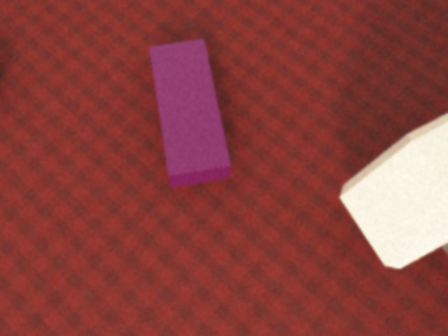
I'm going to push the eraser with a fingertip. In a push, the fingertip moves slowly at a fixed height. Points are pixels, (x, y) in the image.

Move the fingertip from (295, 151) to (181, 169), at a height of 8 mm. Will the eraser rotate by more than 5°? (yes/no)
yes
